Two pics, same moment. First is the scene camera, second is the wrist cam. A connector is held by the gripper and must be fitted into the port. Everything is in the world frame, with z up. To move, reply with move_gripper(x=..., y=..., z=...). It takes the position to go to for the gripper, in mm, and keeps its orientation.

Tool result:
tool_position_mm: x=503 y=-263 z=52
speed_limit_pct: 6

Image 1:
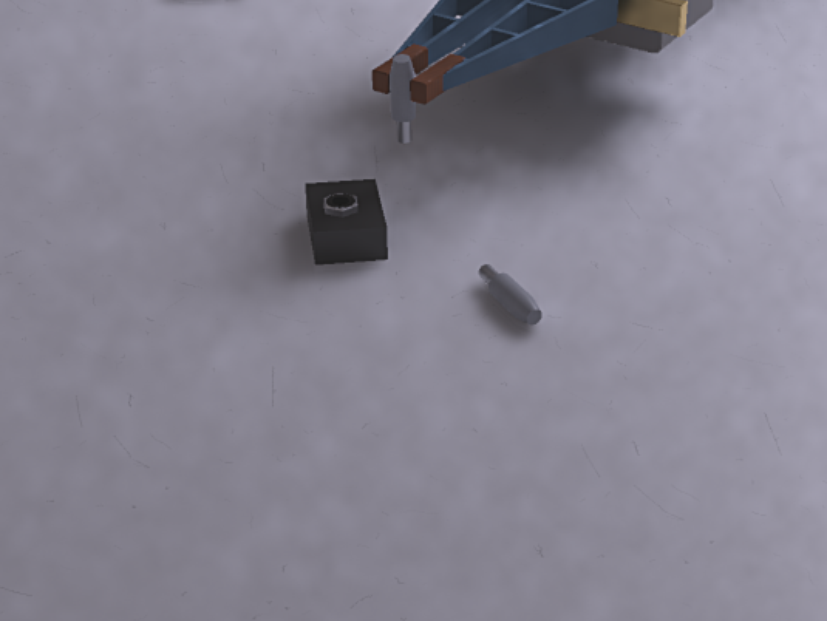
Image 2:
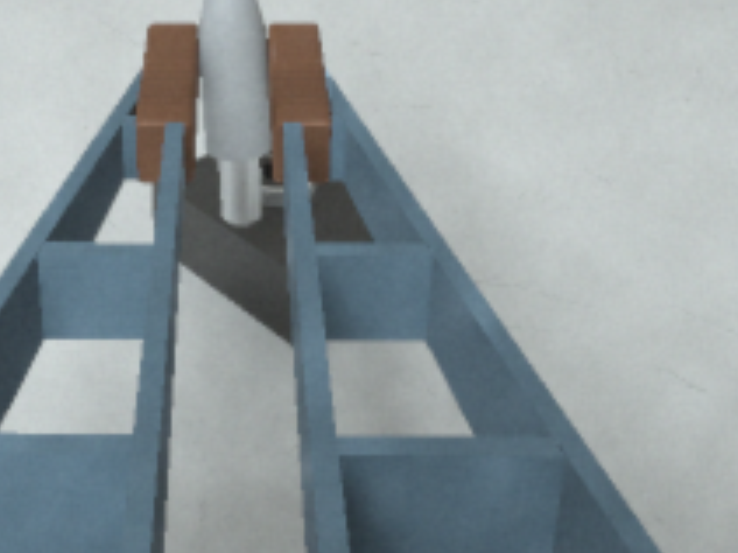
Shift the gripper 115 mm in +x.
move_gripper(x=618, y=-263, z=52)
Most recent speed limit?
6%
